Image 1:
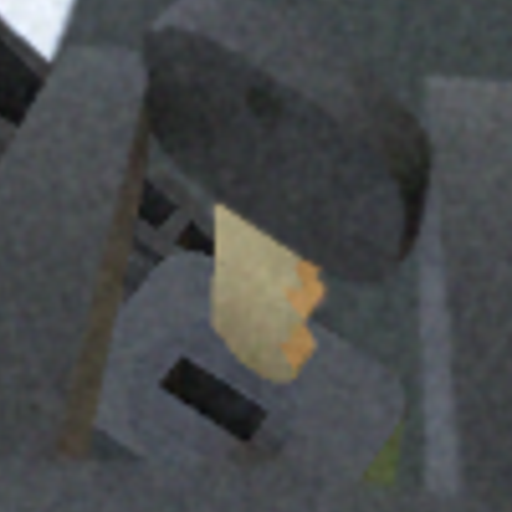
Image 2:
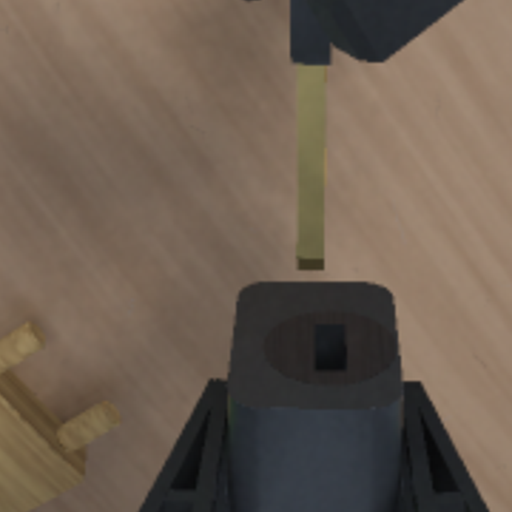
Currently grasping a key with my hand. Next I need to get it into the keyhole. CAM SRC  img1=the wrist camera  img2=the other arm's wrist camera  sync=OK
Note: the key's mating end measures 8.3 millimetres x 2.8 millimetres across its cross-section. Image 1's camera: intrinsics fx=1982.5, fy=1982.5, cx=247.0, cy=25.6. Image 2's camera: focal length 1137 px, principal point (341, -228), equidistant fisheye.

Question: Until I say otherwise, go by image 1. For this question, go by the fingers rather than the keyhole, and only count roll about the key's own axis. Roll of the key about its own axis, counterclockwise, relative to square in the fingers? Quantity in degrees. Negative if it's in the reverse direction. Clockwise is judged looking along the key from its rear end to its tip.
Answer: -31
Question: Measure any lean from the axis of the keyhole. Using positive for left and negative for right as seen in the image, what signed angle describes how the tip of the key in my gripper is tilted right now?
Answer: 2°
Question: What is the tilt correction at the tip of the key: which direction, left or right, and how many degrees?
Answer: Right, 2°
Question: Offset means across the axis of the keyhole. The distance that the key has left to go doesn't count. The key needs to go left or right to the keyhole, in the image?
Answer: Left
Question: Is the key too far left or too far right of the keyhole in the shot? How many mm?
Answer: Right, 4.1 mm
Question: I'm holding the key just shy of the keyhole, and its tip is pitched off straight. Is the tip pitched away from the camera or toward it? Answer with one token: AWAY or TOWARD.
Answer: AWAY
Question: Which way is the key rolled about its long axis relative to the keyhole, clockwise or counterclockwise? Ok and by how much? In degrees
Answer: clockwise, 1°
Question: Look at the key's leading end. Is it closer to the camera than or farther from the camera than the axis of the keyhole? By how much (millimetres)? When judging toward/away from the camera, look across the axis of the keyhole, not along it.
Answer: closer, 0.4 mm
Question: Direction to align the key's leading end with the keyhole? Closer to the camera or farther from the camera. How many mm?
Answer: farther, 0.4 mm
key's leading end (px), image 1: (264, 357)
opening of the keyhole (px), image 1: (213, 399)
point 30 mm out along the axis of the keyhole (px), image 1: (204, 221)
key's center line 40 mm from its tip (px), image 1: (288, 95)
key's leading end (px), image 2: (310, 264)
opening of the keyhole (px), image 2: (330, 346)
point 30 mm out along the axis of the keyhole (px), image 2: (333, 97)
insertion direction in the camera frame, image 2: [-0.01, 0.99, 0.12]
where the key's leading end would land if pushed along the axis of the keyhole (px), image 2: (310, 328)
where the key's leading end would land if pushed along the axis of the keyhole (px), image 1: (264, 402)
